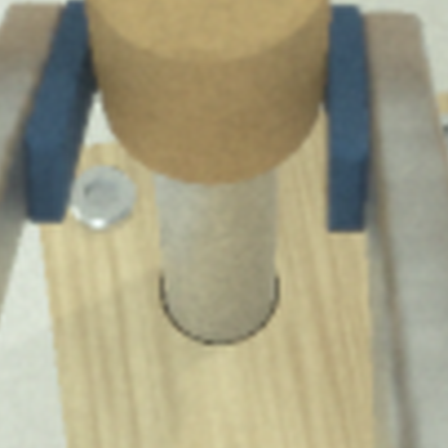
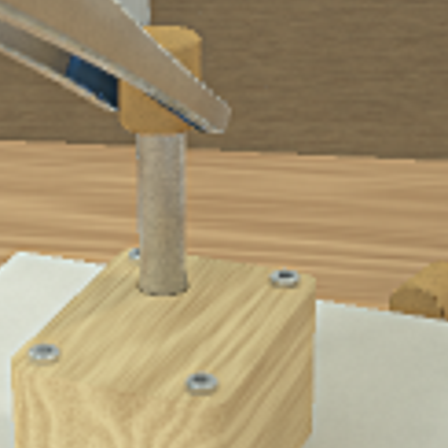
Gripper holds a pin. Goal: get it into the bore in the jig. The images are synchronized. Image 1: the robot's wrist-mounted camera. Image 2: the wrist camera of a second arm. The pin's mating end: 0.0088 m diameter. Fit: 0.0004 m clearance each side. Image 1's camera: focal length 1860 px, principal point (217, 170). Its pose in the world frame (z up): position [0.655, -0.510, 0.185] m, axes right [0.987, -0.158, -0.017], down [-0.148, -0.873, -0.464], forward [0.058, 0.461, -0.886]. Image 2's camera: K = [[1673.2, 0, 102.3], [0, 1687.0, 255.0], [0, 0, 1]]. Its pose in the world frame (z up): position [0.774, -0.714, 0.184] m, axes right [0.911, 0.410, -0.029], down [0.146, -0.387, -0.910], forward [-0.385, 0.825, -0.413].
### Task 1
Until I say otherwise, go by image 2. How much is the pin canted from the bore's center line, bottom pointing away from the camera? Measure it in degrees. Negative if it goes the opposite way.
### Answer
0
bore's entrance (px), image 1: (219, 289)
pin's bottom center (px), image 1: (220, 290)
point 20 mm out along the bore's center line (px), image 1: (215, 173)
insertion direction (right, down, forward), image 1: [0.02, 0.46, 0.89]
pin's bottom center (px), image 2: (163, 285)
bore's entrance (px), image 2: (163, 285)
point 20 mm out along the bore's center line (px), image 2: (162, 187)
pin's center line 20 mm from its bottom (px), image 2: (161, 186)
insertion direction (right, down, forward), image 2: [0.03, 0.91, 0.41]
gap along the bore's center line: 0.2 mm
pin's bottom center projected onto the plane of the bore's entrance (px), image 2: (163, 286)
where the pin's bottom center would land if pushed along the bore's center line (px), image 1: (220, 291)
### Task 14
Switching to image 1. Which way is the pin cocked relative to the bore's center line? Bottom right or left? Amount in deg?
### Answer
0 deg
